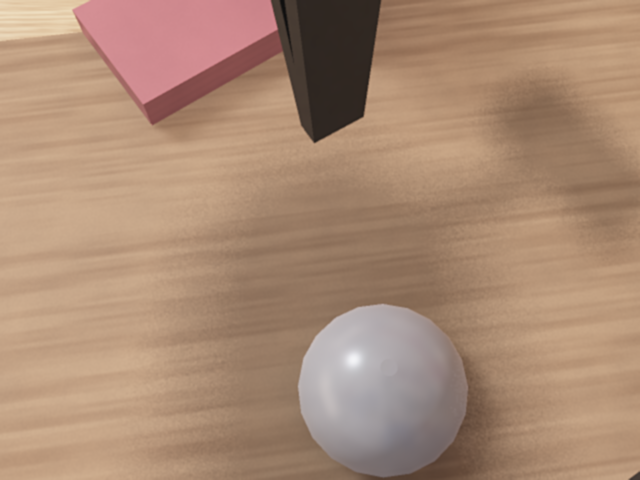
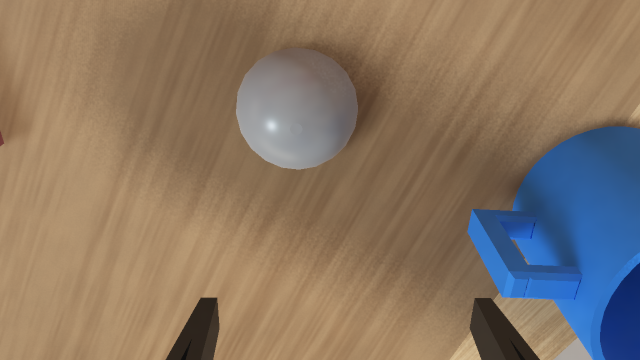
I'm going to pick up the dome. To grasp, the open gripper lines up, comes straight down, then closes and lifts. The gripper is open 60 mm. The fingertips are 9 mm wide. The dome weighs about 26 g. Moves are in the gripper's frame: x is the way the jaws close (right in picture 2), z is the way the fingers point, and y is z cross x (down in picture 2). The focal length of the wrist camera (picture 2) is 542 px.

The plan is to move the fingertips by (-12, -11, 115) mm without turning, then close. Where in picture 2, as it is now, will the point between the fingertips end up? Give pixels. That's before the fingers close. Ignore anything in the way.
(301, 115)

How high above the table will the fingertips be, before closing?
18 mm

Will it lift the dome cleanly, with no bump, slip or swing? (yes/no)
no

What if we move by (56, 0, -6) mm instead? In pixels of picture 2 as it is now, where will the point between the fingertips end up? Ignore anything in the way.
(592, 331)

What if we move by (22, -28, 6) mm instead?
(447, 195)

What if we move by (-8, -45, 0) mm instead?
(317, 133)
